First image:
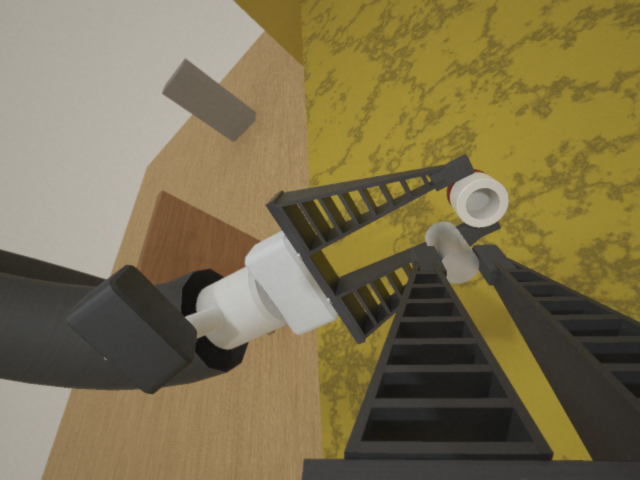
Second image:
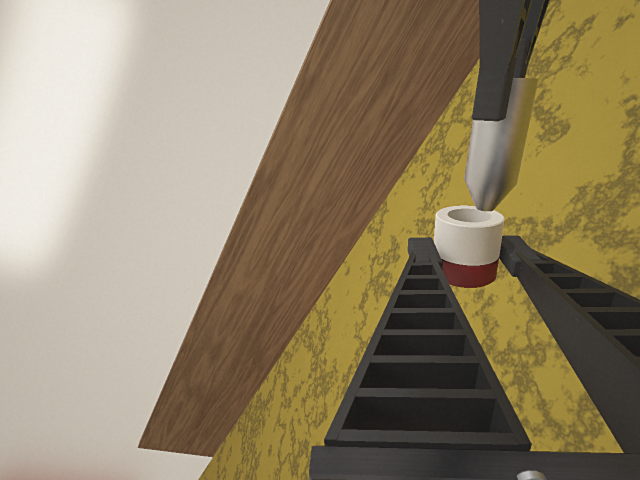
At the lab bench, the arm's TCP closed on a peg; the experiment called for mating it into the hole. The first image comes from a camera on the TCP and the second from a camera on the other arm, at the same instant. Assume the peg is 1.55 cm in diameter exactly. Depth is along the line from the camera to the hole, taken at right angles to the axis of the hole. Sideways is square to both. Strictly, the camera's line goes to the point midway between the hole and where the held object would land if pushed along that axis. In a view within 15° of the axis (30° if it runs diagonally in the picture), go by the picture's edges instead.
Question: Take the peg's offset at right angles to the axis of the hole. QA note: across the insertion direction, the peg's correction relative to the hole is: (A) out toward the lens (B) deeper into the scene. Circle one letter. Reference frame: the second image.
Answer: B
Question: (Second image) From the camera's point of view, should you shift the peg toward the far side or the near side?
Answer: The far side
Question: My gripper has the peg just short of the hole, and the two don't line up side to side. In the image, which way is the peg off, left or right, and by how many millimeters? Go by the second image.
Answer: Right, 4.9 mm
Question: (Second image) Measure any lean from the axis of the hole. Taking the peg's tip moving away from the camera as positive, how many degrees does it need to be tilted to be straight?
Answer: 2.0°
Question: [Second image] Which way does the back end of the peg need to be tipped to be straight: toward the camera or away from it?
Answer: The back end needs to be tipped toward the camera.
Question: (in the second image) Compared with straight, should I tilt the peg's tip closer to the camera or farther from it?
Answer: Farther from the camera.
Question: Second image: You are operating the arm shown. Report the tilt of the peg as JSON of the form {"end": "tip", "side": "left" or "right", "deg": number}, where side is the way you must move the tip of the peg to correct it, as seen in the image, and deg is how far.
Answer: {"end": "tip", "side": "right", "deg": 3.1}
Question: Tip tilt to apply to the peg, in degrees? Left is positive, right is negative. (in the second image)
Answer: -3.1°
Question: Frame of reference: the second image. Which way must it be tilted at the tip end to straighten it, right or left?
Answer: right
